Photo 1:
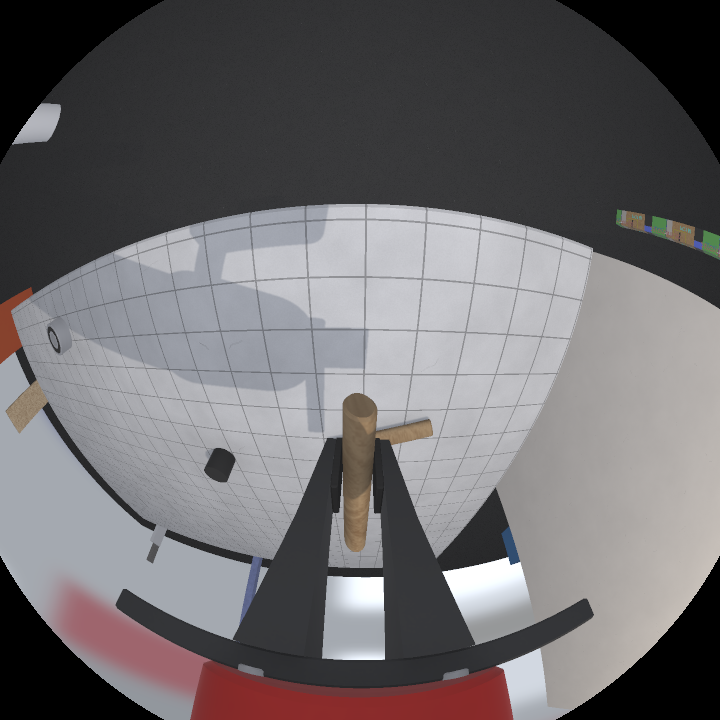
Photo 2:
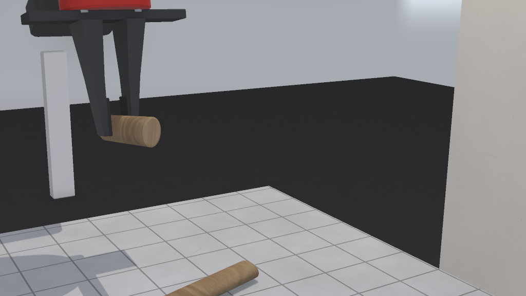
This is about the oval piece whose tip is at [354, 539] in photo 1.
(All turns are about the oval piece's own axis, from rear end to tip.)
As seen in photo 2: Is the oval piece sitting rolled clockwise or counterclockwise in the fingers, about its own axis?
Clockwise
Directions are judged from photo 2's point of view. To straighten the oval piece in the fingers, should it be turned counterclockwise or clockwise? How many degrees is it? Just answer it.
Counterclockwise, 10°
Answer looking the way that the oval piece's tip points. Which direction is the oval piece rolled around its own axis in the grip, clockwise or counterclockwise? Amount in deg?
Counterclockwise, 10°
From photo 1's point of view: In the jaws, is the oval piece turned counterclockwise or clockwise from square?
Counterclockwise
